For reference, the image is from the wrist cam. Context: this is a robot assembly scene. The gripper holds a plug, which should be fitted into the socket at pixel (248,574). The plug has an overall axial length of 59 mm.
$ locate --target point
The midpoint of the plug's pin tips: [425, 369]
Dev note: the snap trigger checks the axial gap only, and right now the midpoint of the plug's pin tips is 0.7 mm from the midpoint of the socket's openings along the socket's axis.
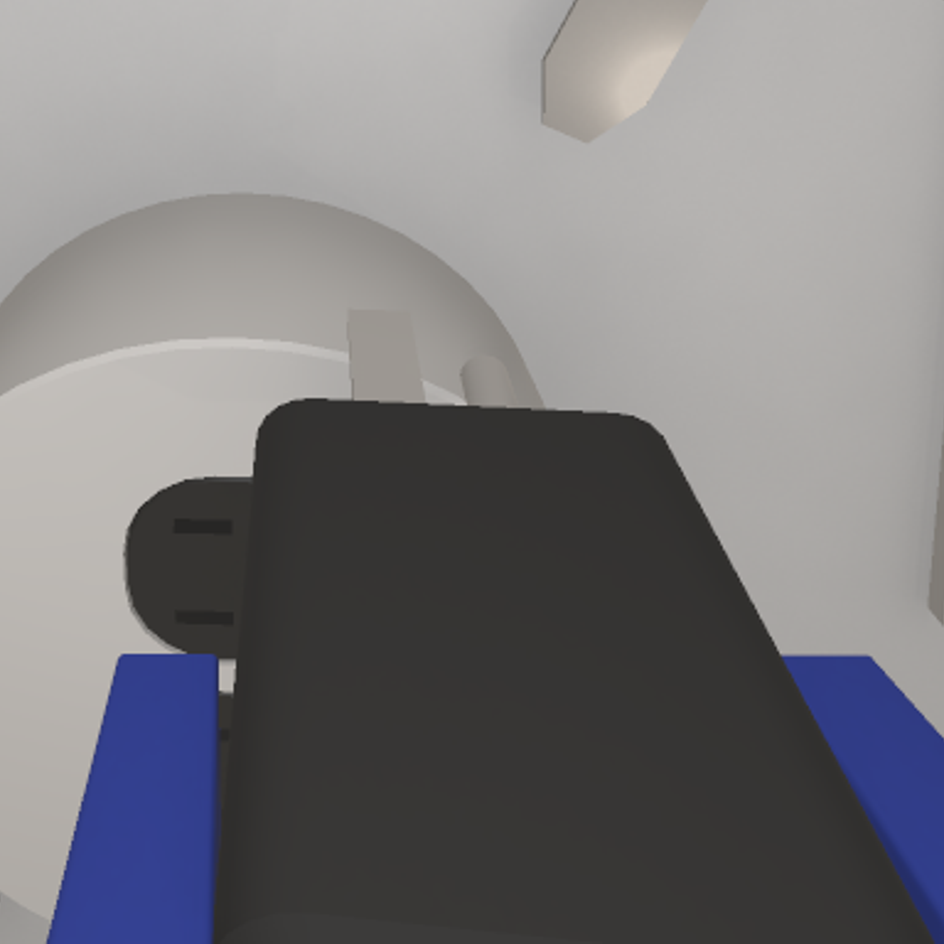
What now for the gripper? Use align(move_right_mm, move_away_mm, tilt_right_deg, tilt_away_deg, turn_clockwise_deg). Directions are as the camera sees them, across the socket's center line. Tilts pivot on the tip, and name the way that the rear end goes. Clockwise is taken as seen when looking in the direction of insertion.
align(-21.4, 25.5, 3, -1, 0)
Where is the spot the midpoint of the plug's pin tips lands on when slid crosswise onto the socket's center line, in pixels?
[247, 579]
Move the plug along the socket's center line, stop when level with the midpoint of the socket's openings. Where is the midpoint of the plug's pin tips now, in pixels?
[424, 365]
